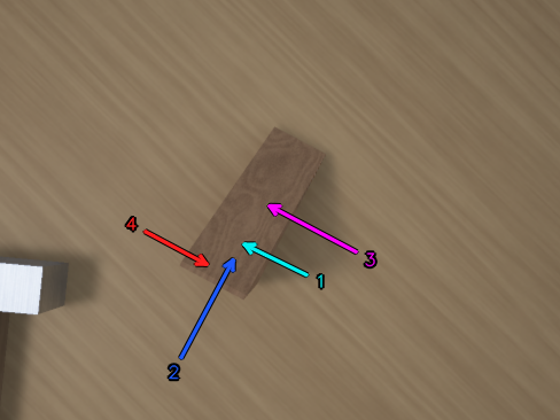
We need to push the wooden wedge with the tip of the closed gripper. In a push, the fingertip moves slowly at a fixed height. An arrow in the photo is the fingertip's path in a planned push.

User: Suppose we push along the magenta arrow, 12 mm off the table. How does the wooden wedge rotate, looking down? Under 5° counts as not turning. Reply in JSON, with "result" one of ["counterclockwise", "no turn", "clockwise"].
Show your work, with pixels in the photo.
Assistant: The push goes from (356, 251) to (269, 205).
In the photo, it goes mostly left.
The center of mass is at (252, 224).
The push's line passes above the center of mass.
Pushing left, above the center of mass, turns it counterclockwise.
Answer: {"result": "counterclockwise"}
